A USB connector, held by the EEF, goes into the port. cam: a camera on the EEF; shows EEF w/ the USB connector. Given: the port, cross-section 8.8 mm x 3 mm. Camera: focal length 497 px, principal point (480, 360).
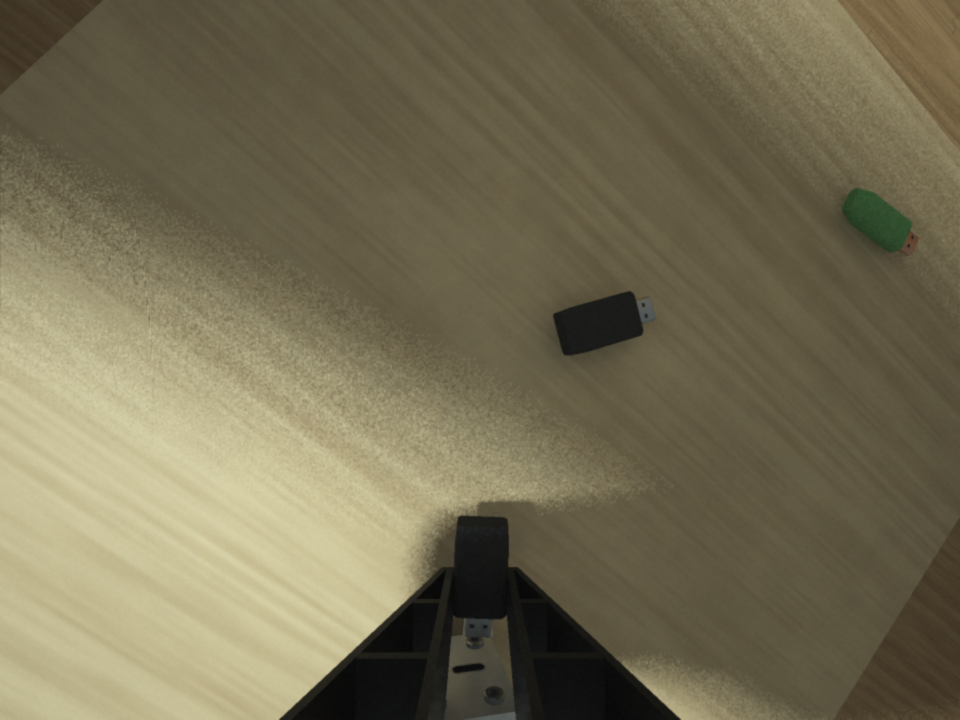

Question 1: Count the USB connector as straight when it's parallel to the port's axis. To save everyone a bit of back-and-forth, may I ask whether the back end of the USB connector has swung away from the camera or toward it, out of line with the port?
Toward
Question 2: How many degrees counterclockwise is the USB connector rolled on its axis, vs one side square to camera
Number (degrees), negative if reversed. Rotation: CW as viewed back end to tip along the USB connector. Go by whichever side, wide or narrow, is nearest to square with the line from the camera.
1.1
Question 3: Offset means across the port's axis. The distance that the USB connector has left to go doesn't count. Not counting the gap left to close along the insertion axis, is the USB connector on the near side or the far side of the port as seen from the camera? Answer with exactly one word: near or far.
far
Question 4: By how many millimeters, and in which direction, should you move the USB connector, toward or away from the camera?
4.5 mm toward the camera
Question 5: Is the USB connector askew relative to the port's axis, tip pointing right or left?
Left
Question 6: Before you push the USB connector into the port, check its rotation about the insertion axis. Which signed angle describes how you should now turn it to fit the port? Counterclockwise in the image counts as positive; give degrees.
+12.6°
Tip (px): (478, 635)
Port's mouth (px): (468, 668)
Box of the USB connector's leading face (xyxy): [463, 632, 492, 638]
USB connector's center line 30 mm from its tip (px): (482, 530)
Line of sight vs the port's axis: 57.6°
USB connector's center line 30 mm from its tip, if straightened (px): (479, 528)
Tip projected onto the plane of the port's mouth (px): (477, 658)
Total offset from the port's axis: 5.2 mm
